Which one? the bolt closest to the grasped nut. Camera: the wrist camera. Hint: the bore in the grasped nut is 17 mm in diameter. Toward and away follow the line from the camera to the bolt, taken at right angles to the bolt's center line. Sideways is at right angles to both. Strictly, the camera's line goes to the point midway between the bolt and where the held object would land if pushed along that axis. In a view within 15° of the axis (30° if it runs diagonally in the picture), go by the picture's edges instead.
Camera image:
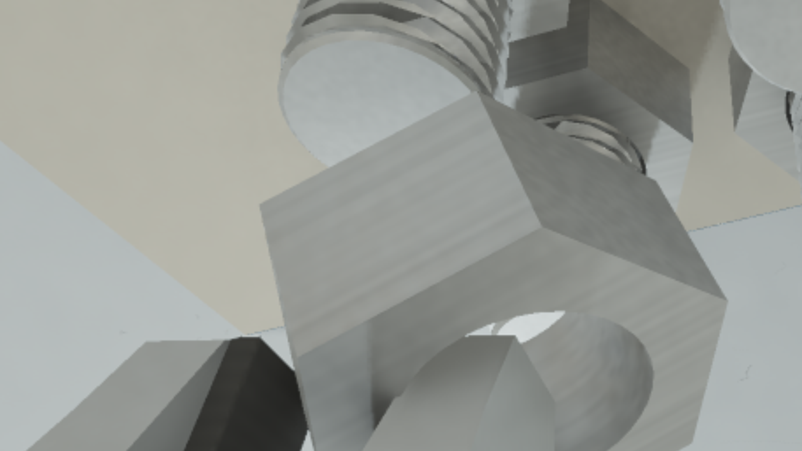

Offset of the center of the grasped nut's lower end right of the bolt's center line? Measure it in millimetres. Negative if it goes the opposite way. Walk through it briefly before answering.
Leading end at [476, 273], bolt at [390, 124]
Gap along the axis ≈ 12.8 mm
Pushed straight on, it lands at [489, 152]
Its miss has a component of 102.3 px right
Scale that way ≈ 14.1 px/mm
Offset = 102.3 / 14.1 = 7.3 mm
Answer: 7.3

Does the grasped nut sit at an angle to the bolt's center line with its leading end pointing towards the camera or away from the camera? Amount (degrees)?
away, 11°

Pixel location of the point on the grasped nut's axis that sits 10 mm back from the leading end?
[516, 370]

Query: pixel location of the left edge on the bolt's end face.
[283, 97]
